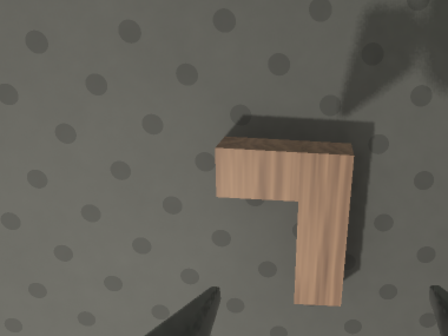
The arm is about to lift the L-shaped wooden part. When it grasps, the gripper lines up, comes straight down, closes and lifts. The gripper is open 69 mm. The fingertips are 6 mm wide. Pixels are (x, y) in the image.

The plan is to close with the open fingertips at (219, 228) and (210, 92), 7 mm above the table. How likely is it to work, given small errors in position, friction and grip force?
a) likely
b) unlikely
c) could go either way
c
